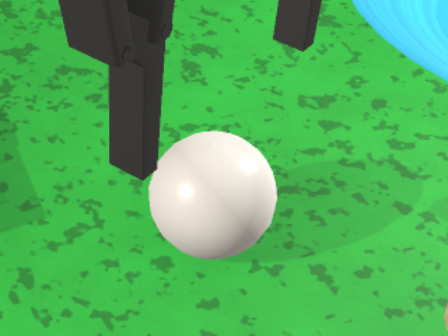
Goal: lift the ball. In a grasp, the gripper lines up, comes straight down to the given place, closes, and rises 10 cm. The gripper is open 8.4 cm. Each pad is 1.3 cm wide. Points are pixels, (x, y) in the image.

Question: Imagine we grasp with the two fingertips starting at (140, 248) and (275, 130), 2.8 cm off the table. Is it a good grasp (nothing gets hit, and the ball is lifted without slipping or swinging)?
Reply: Yes.
